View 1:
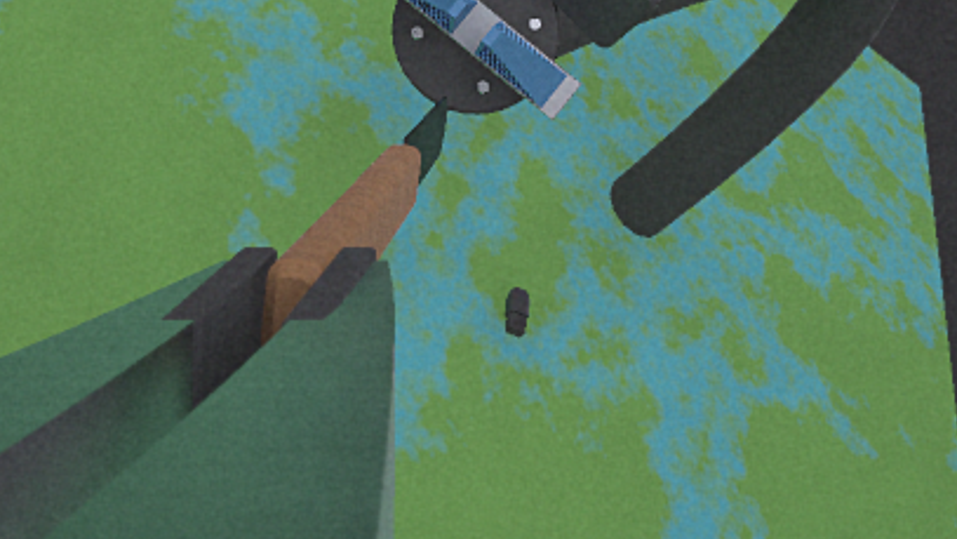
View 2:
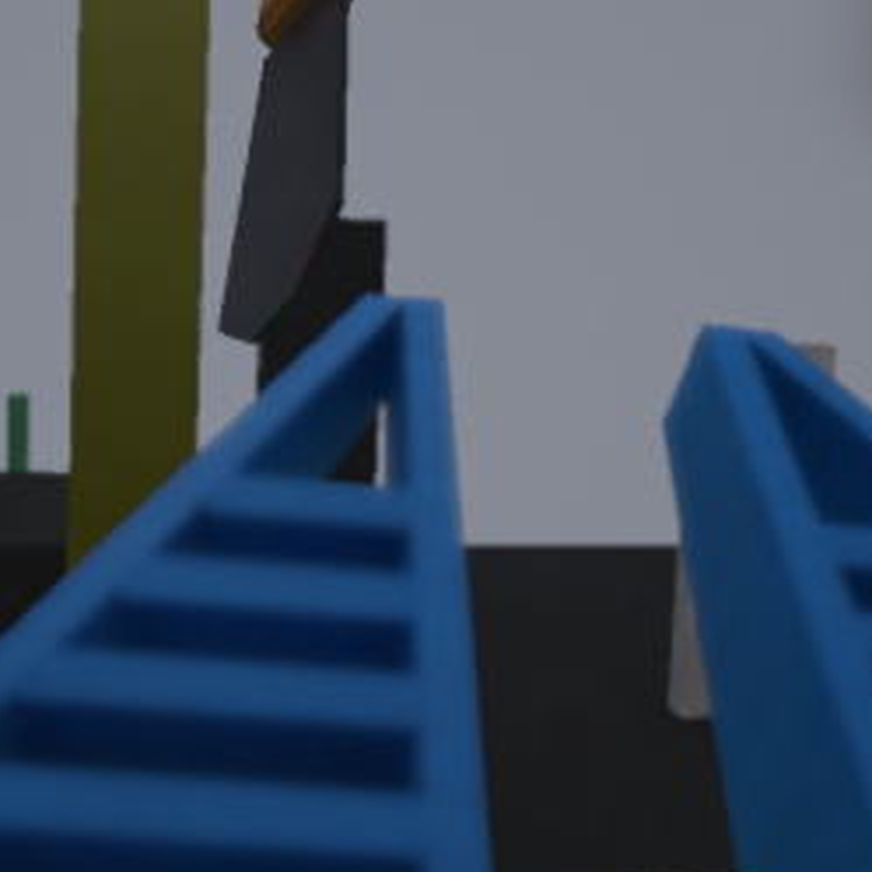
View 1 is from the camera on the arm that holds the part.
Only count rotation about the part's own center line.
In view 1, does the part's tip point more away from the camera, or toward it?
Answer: Away
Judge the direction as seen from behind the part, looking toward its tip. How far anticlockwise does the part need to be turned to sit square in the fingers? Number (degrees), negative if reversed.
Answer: 7
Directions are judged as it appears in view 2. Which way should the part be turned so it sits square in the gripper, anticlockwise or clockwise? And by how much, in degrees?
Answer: 7 degrees clockwise
